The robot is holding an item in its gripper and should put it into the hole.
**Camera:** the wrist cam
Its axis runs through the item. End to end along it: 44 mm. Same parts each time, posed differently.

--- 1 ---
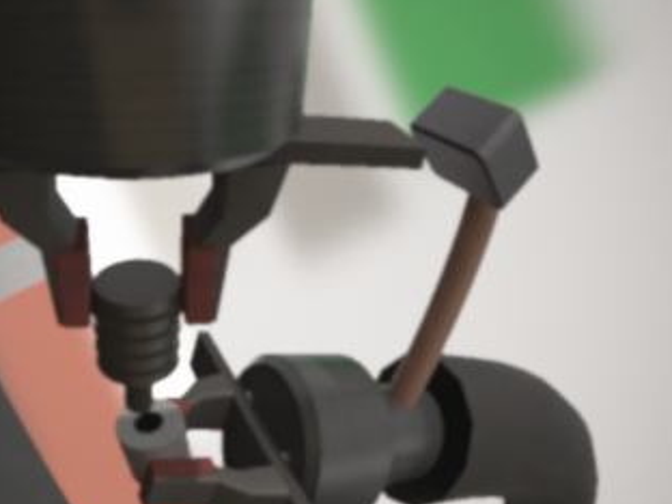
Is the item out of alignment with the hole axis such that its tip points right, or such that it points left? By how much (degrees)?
11 degrees left
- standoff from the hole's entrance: 16.6 mm

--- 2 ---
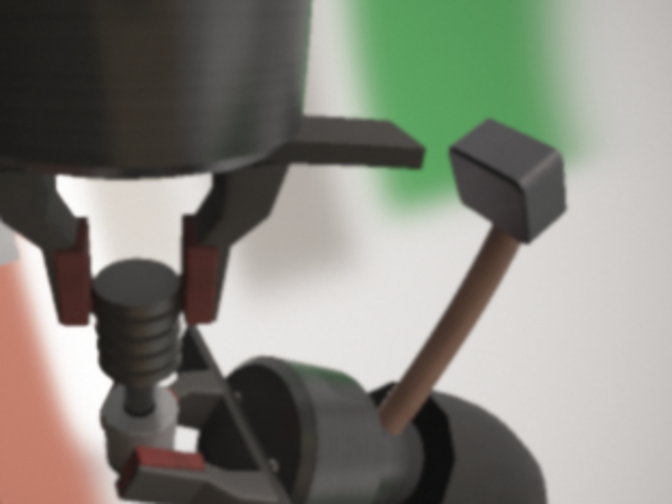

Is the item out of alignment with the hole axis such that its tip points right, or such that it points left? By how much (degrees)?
0 degrees

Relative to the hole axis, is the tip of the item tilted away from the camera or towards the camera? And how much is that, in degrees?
0 degrees

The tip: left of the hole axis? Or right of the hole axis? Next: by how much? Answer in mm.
0.0 mm
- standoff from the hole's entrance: 1.1 mm

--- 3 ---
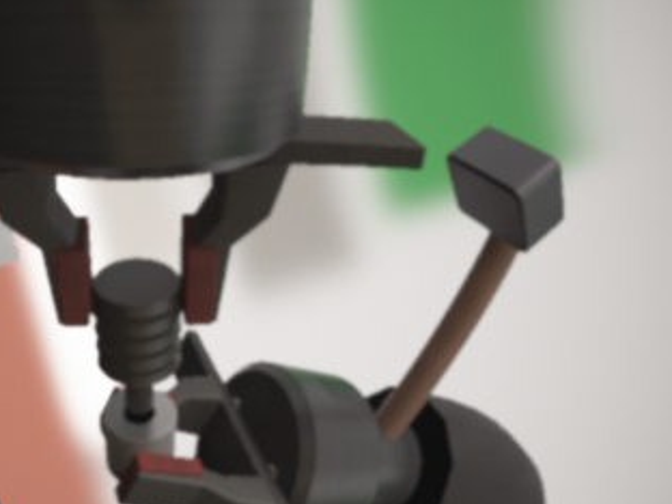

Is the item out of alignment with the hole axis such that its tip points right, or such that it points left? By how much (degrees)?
0 degrees

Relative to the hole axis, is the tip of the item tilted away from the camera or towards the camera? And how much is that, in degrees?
0 degrees

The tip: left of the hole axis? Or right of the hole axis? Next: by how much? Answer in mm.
0.0 mm
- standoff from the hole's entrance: 3.9 mm

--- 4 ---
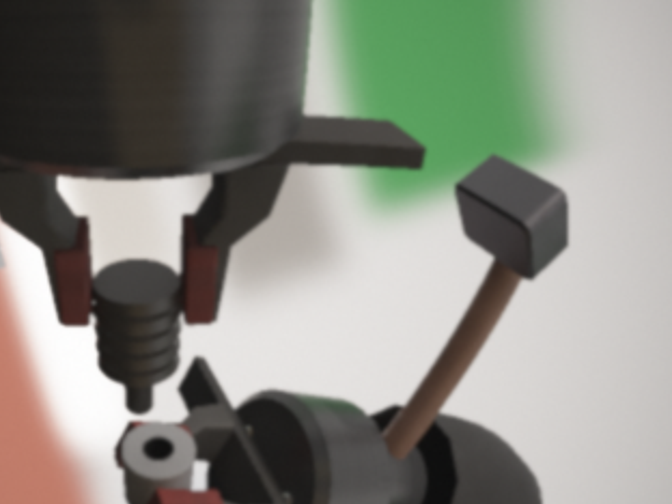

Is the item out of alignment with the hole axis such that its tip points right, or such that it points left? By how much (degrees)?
0 degrees

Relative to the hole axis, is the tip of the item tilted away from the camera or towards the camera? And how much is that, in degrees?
1 degree towards

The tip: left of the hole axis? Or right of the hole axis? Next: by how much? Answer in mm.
5.8 mm left
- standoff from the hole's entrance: 13.2 mm

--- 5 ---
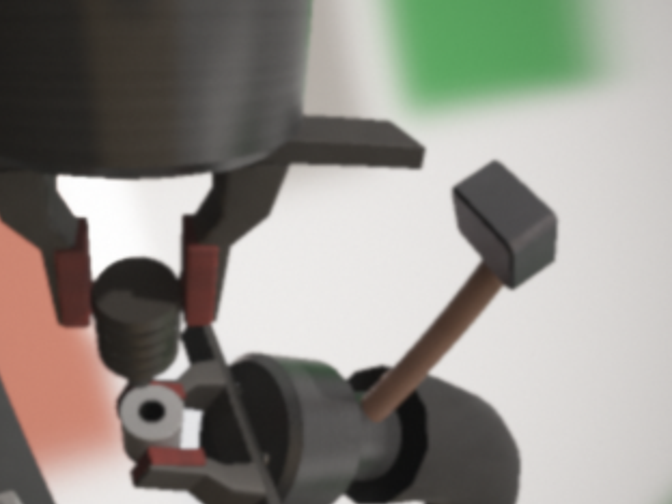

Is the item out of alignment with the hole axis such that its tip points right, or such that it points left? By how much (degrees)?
0 degrees

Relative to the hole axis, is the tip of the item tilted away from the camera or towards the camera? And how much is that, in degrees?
5 degrees away

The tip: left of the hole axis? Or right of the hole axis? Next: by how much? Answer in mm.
4.0 mm left
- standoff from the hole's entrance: 25.4 mm

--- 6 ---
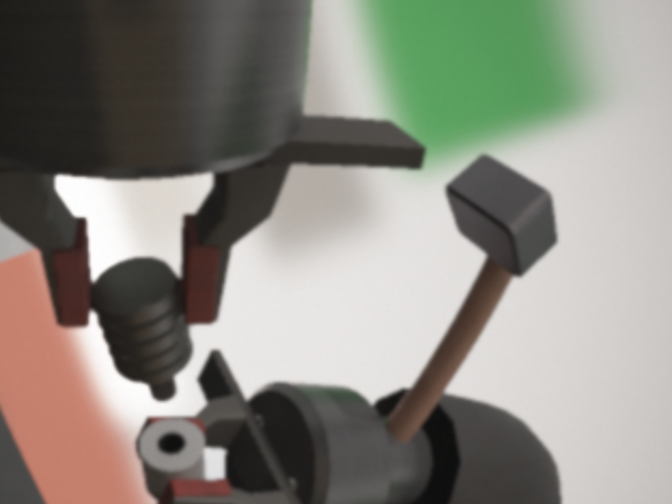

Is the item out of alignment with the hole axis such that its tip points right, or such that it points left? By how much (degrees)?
7 degrees right

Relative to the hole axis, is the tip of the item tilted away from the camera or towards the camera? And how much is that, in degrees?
3 degrees away

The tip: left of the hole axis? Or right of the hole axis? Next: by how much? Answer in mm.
0.8 mm left
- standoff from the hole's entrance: 28.8 mm

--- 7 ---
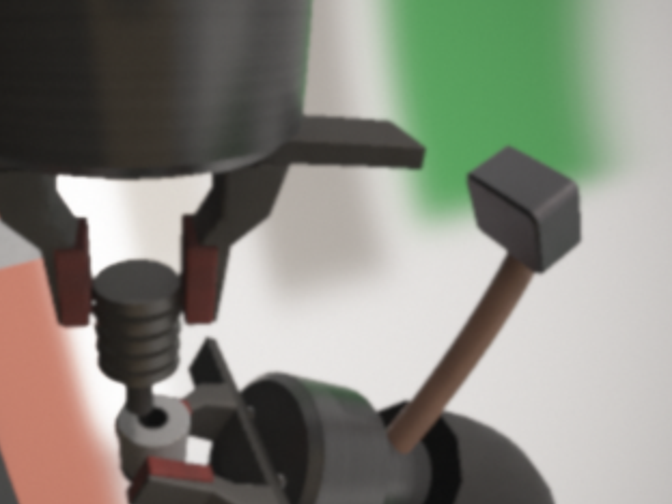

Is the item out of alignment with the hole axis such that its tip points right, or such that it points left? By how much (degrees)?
0 degrees

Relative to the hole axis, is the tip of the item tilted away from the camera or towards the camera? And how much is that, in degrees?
1 degree towards

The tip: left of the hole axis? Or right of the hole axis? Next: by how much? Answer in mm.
4.2 mm left
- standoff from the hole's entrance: 8.5 mm

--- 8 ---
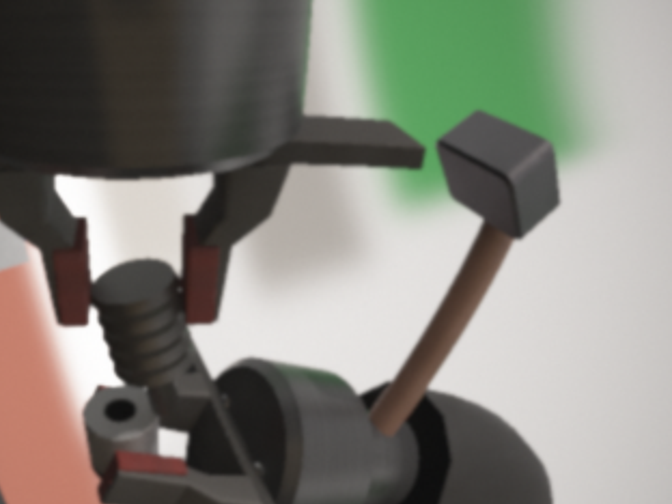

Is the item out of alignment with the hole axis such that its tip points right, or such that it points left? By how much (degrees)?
10 degrees right

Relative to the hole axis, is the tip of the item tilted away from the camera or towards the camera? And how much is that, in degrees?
4 degrees towards

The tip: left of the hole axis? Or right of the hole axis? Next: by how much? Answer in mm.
13.7 mm right
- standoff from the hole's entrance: 1.6 mm
